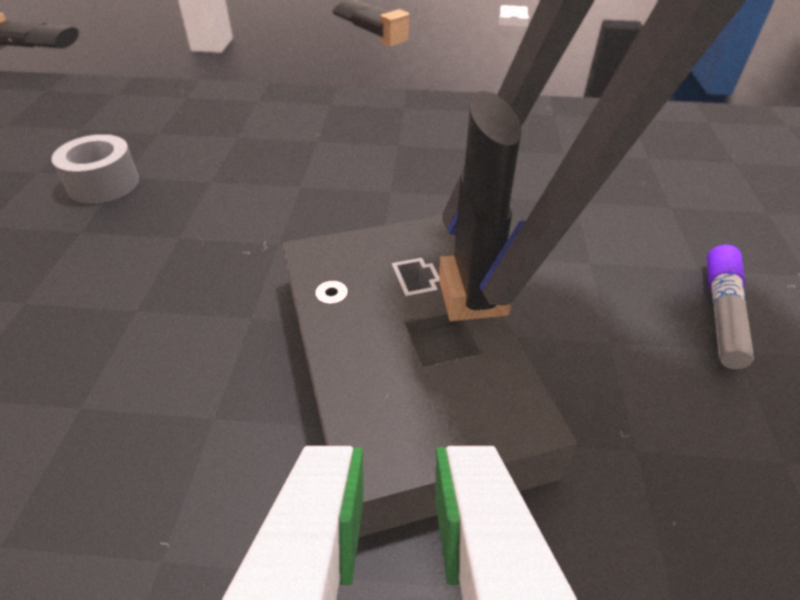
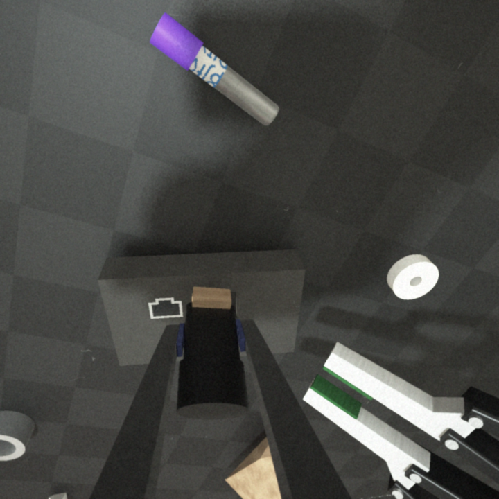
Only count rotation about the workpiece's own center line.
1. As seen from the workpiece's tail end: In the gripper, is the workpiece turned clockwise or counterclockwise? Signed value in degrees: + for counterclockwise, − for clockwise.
-9.2

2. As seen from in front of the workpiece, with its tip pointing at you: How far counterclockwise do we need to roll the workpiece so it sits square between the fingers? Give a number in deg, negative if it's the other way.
-9.2

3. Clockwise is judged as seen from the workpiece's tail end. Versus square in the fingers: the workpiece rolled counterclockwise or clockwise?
clockwise
